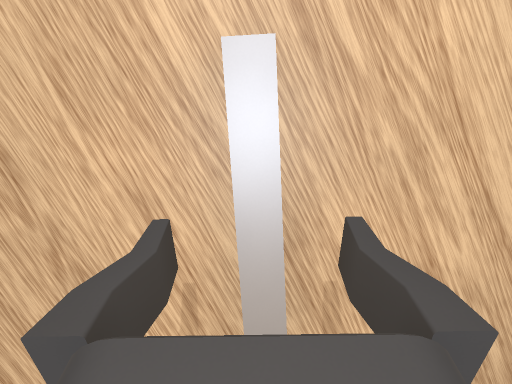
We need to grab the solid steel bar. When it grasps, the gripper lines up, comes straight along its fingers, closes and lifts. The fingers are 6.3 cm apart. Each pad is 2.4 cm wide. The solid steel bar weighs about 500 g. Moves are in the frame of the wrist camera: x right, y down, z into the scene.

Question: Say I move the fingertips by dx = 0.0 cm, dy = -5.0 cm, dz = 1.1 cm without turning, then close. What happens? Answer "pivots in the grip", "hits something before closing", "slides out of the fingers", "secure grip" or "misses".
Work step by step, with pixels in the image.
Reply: Open fingertips: (182, 119) and (334, 116)
Their height above the table: 1.7 cm
Way in: clear.
The fingers overlap it by 0.7 cm from their tips.
Width at the pads: 2.0 cm
Once gripped, the pads press on it head-on.
Weight: about 500 g
Center of mass: (258, 212)
The pads can hold that.
Answer: secure grip
